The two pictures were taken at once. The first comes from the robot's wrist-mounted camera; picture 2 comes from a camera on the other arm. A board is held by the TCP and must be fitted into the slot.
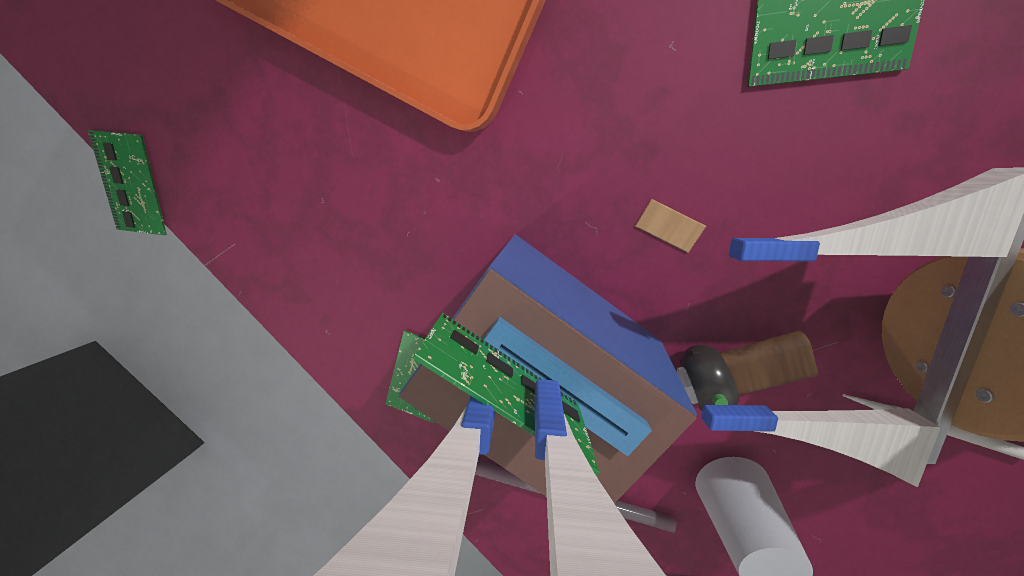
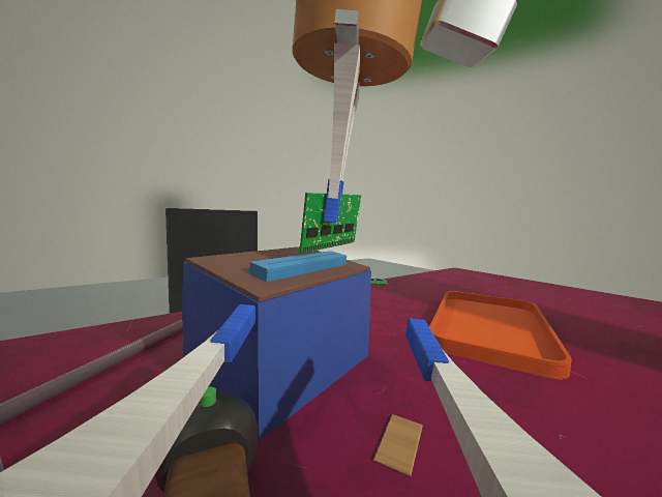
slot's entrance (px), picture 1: (564, 390)
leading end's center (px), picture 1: (511, 360)
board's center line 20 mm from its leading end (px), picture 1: (510, 386)
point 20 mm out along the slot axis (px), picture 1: (568, 419)
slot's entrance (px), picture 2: (305, 258)
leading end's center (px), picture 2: (330, 247)
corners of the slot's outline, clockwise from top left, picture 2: (267, 263), (332, 253), (334, 254), (270, 264)
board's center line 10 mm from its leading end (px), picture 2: (331, 233)
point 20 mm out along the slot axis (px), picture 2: (309, 227)
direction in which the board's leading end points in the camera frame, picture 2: [-0.12, 0.96, 0.24]
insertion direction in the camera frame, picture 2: [-0.14, 0.97, 0.19]
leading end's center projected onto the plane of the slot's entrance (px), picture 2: (328, 254)
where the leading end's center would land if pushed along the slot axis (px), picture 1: (512, 354)

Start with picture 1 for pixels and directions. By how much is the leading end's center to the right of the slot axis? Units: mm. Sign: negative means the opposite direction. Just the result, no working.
-20

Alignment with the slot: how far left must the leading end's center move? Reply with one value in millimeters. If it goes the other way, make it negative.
-20

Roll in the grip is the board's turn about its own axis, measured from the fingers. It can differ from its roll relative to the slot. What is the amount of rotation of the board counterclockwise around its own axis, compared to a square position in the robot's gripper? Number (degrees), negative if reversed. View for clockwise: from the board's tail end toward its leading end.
-32

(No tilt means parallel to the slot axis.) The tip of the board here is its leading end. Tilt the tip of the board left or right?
Right

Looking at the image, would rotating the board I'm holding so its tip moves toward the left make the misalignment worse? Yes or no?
Yes

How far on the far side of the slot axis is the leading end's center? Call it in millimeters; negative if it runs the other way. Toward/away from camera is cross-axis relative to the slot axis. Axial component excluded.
-15

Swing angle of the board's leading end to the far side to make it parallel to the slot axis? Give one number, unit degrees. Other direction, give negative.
1
